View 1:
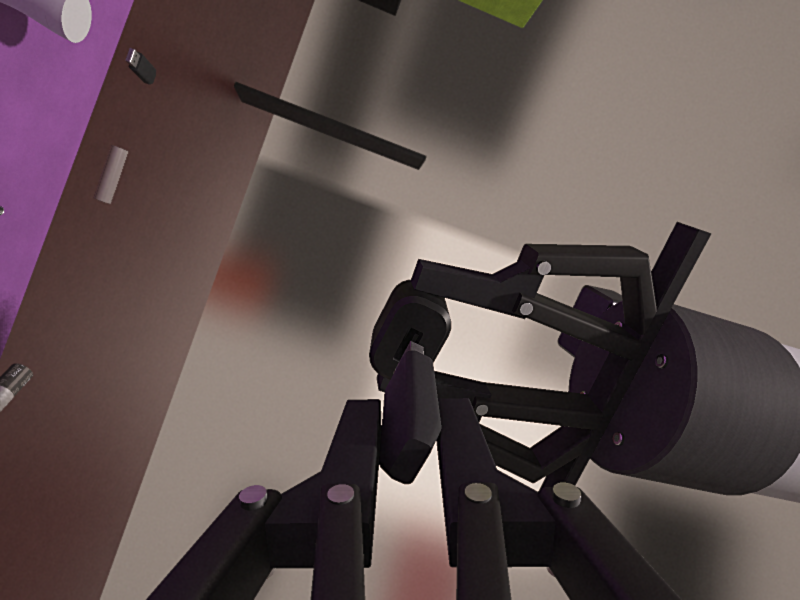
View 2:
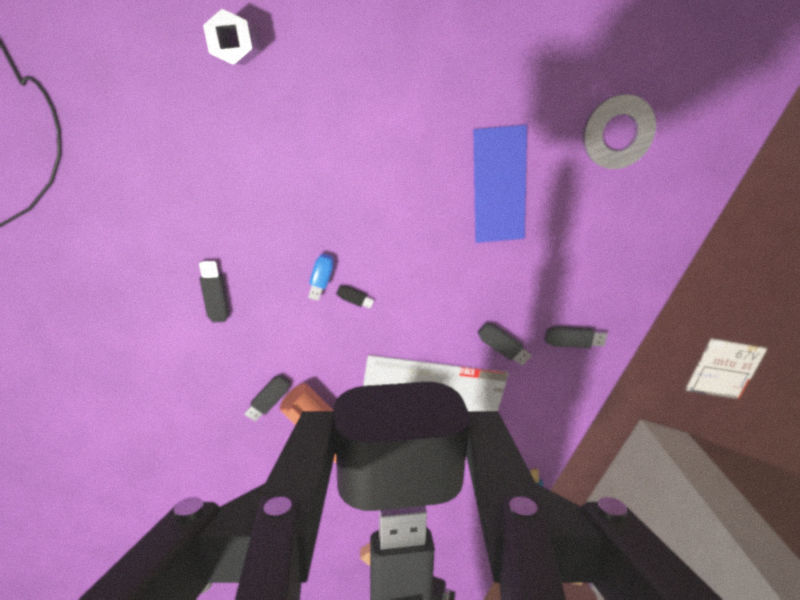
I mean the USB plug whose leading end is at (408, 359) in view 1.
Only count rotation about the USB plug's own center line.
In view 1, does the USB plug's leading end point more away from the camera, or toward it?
away

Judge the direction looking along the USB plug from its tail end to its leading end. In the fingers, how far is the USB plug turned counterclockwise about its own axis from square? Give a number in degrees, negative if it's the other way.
-27

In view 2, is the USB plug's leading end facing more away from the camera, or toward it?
toward

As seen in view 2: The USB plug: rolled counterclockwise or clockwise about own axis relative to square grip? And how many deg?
counterclockwise, 27°
